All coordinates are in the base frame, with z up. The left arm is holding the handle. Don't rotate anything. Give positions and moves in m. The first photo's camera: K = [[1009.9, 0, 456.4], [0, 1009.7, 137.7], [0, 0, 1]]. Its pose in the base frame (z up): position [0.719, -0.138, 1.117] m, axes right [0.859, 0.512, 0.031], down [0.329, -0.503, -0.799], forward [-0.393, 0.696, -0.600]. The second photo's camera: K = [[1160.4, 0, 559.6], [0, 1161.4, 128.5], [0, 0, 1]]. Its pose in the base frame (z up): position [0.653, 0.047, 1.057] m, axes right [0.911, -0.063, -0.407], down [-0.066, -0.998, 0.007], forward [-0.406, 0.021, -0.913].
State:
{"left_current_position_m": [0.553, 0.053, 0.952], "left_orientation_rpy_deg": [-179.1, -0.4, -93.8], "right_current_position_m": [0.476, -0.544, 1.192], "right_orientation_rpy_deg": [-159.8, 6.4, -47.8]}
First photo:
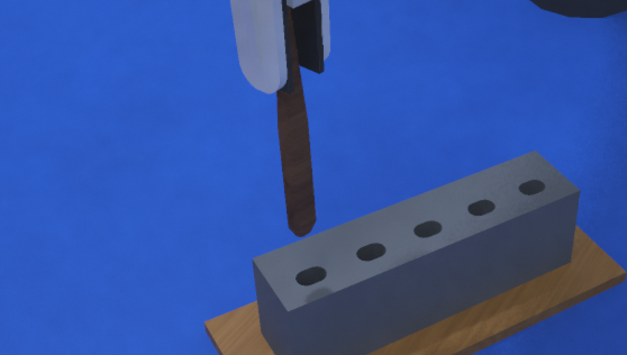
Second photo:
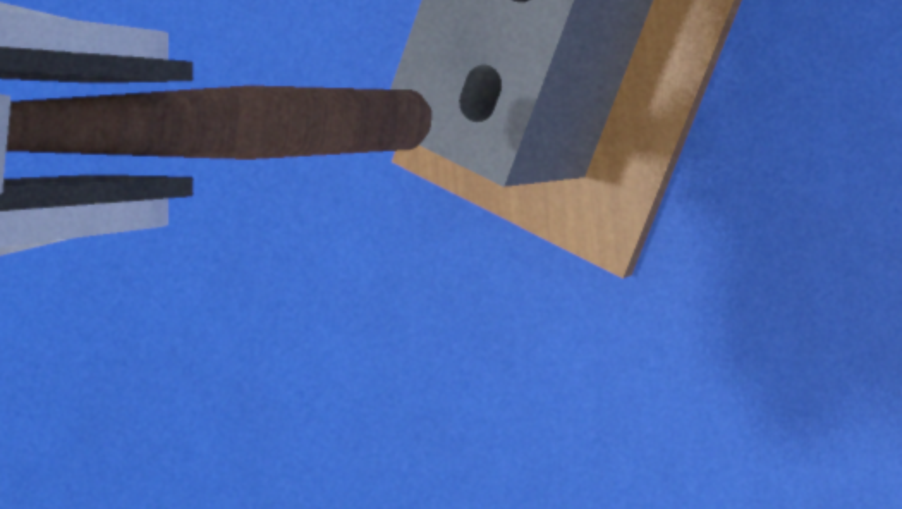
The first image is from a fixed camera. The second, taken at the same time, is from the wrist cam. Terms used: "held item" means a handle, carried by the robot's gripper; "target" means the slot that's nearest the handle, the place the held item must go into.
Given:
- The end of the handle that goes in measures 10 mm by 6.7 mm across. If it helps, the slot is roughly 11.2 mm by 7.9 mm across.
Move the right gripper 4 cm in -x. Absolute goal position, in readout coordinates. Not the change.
[0.436, -0.544, 1.192]
